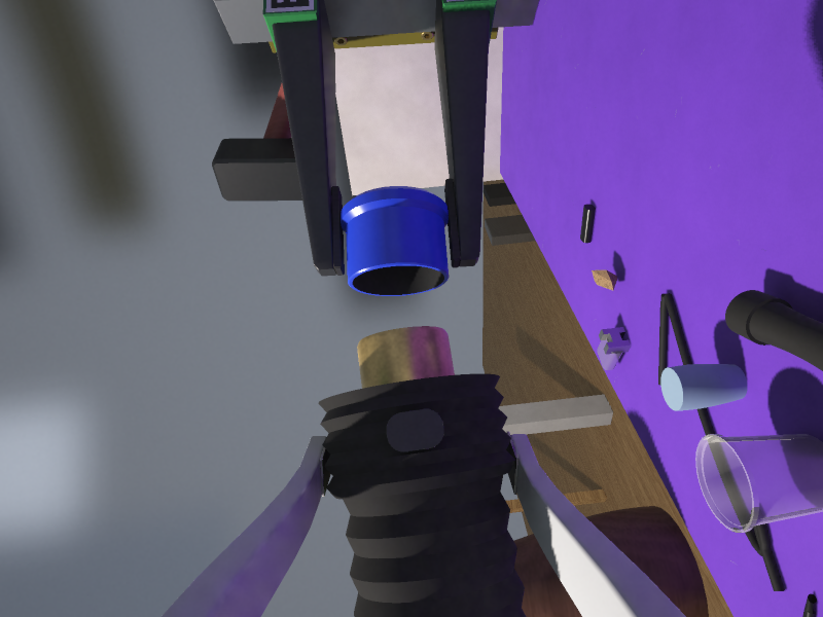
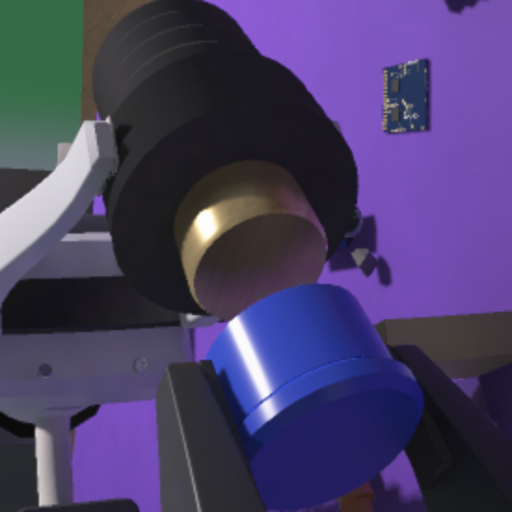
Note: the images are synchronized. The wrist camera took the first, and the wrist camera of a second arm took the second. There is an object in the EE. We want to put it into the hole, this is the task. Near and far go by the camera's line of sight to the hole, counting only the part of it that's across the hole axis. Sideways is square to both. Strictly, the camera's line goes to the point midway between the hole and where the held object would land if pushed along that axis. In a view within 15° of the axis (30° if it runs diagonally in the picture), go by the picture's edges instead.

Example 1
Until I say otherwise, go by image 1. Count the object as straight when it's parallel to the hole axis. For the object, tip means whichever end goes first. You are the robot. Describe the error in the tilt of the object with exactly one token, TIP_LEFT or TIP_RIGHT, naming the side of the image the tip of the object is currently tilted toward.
TIP_LEFT
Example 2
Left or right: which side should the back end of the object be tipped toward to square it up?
Left
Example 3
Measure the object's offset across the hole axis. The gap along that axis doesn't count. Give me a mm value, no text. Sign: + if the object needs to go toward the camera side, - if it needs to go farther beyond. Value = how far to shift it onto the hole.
4.4
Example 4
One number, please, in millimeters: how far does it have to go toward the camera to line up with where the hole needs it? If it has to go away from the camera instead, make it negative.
+4.4 mm
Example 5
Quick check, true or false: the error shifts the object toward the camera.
False
